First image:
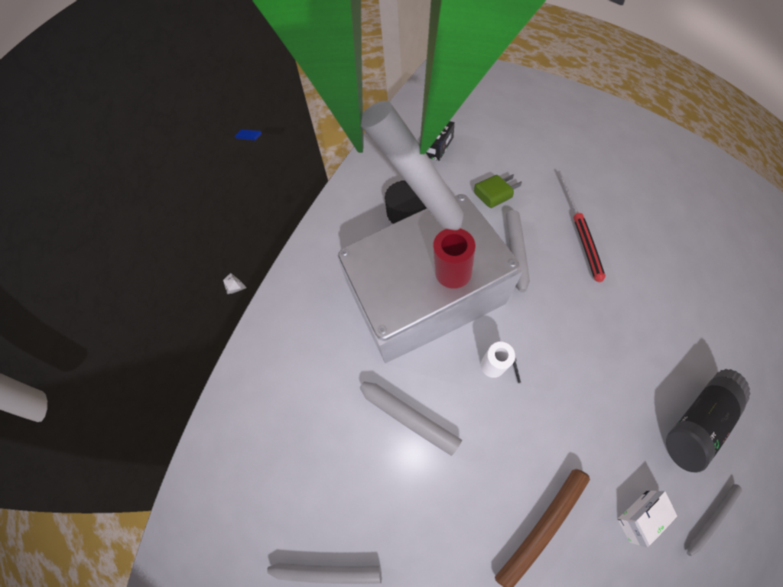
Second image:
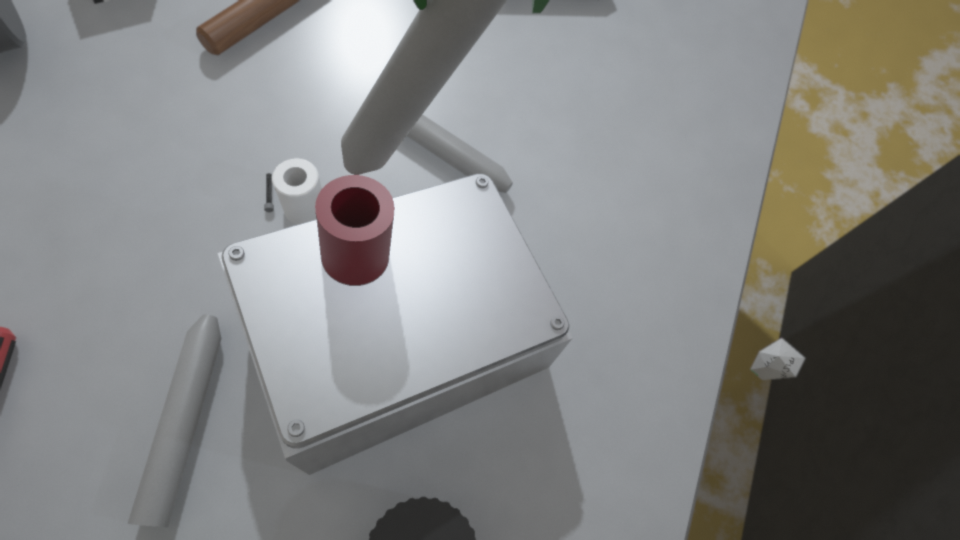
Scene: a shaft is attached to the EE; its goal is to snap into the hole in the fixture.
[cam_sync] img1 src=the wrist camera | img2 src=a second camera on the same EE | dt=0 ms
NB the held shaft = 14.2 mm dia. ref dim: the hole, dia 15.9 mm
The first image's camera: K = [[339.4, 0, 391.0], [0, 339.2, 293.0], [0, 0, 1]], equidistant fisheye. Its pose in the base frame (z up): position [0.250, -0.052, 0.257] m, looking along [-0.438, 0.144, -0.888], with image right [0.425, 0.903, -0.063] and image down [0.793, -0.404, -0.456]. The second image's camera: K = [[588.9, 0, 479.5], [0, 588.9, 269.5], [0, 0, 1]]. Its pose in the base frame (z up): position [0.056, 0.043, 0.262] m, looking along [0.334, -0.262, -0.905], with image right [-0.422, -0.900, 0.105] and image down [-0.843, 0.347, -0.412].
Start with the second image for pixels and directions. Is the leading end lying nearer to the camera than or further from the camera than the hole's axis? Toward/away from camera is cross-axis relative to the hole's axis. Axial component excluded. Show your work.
The second image: leading end at [353, 165], hole at [355, 207]
The first image: leading end at [456, 225], hole at [454, 244]
Let g be the gap along the axis, d the offset away from the second image's camera, and s the offset to the right in the second image
s ≈ -0.6 mm
In the second image it looks 12.2 mm out along the axis: 0.53 g + 0.85 d = 12.2
In the first image it looks 10.8 mm out along the axis: 0.54 g - 0.82 d - 0.17 s = 10.8
Solving: g = 21.4 mm, d = 1.0 mm
=> further
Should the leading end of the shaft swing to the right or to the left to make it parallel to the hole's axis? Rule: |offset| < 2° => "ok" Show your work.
Leading end at [353, 165]
50 mm back along its center line: [432, 49]
If it were straight, that would be at [353, 31]
The difference has a component of 79.6 px to the right
At about 4.43 px/mm, that's 79.6 / 4.43 = 18.0 mm
Its tail end leans asin(18.0 / 50) = 21° that way, so its leading end points to the left
=> right
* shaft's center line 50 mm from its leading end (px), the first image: [416, 168]
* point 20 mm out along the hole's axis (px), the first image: [454, 225]
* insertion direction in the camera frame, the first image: [0.15, 0.42, 0.90]
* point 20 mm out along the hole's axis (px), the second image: [355, 171]
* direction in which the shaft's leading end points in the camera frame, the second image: [-0.53, 0.41, 0.74]
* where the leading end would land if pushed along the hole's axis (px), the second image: [353, 204]
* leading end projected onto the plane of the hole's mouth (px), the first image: [455, 246]
